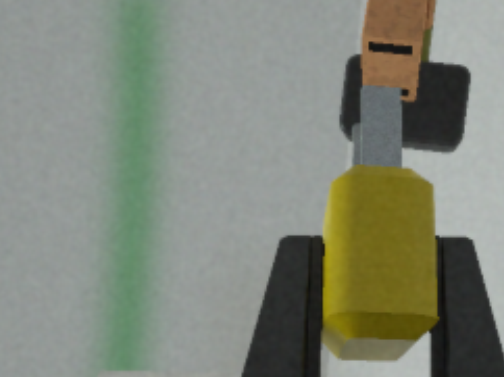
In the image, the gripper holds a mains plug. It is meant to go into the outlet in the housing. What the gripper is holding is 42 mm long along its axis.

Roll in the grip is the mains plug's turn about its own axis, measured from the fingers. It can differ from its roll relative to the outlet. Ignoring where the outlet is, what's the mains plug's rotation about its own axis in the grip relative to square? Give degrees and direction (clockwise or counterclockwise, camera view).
8.0° clockwise

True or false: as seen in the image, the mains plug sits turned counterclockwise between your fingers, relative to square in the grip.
False

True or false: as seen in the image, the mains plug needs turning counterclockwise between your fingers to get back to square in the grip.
True

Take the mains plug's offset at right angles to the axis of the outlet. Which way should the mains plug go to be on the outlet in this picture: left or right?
right

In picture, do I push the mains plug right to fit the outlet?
Yes

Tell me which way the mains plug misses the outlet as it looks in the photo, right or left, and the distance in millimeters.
Left, 1 millimeter

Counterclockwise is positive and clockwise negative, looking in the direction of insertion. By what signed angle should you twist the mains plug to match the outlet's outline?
+8.1°

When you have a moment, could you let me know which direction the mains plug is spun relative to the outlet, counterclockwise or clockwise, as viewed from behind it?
Clockwise

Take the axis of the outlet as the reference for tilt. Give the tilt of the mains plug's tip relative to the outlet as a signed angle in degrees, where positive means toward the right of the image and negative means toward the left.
-7.3°

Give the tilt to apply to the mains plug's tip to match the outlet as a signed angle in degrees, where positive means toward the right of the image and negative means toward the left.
+7.3°
